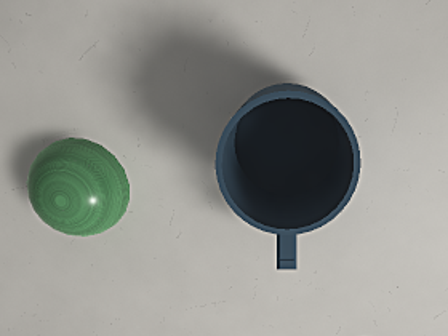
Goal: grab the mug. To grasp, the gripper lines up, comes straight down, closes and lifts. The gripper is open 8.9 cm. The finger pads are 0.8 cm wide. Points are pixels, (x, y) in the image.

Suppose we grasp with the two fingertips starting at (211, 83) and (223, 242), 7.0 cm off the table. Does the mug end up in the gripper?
No
